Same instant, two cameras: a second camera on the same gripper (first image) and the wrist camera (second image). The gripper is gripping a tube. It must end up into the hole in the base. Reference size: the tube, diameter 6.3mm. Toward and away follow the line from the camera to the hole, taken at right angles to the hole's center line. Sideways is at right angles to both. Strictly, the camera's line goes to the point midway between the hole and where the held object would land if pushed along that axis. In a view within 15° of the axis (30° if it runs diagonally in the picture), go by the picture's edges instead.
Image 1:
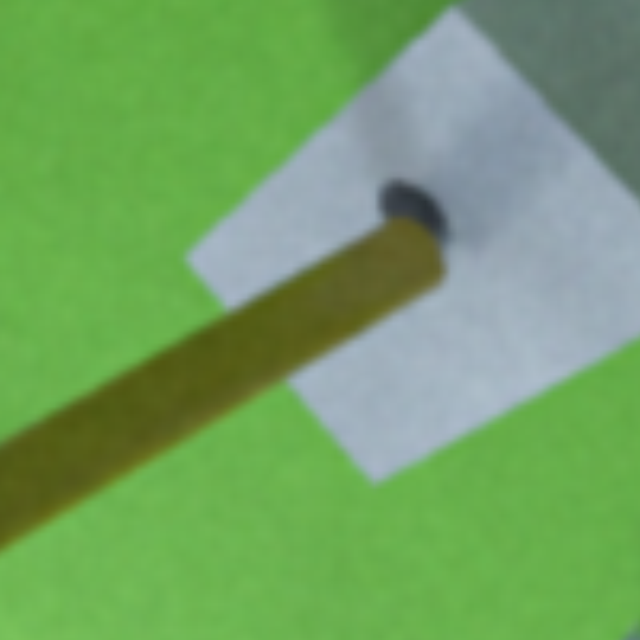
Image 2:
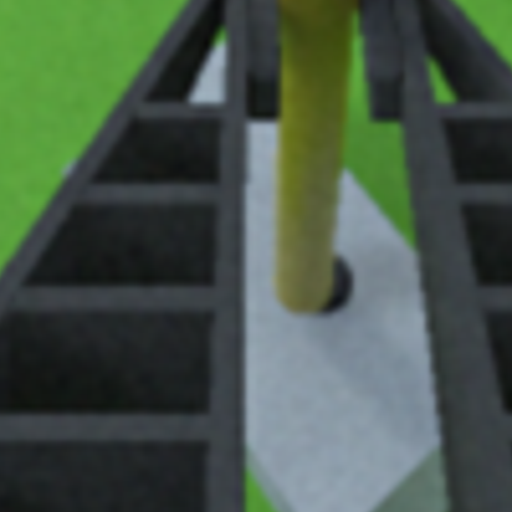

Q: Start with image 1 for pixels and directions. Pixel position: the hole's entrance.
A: (413,217)

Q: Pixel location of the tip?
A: (412,254)

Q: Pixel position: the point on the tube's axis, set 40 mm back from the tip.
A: (18,485)

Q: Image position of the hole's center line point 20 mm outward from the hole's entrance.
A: (239,352)

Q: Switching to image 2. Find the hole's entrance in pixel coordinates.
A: (323,282)

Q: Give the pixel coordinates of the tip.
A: (302,283)

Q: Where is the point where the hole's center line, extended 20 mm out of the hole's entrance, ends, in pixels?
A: (305,210)

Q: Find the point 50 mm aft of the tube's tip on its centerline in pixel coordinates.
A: (314,67)

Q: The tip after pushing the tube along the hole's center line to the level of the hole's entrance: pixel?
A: (303,290)

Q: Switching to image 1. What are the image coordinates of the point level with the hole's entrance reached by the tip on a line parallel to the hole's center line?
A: (427,242)

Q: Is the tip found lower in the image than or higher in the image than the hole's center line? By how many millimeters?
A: lower, 2.1 mm

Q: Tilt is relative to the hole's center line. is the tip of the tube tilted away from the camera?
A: yes

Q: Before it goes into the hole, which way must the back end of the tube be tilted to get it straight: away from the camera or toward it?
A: The back end must be tilted 3.8° away from the camera.

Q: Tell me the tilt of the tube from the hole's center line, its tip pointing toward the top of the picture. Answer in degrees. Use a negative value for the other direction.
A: -5.7
